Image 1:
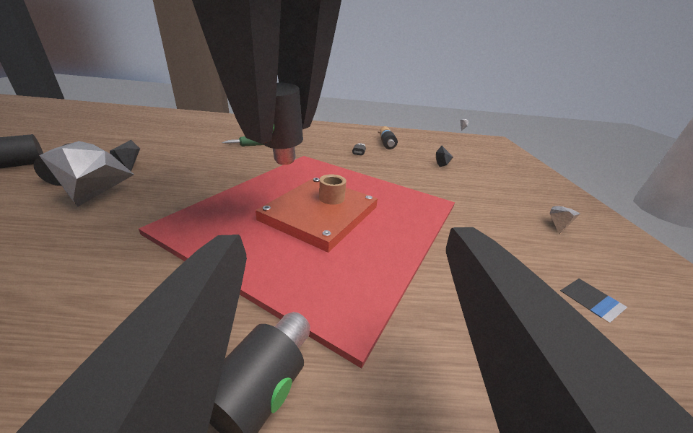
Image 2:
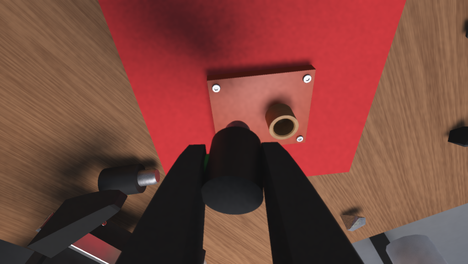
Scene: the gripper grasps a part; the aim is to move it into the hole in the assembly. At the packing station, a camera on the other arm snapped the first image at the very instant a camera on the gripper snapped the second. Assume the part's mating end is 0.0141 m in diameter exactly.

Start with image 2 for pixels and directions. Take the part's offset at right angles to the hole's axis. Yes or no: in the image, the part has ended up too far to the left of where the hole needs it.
Yes

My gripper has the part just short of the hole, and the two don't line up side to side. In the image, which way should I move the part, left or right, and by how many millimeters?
Right, 27 mm

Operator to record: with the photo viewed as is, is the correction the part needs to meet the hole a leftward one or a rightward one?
Rightward

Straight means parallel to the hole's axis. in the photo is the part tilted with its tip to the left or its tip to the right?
right

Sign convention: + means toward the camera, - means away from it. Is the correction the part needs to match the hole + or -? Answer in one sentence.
The correction is -.

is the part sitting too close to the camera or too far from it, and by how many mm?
too close to the camera, 25 mm

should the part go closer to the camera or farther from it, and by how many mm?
farther from the camera, 25 mm
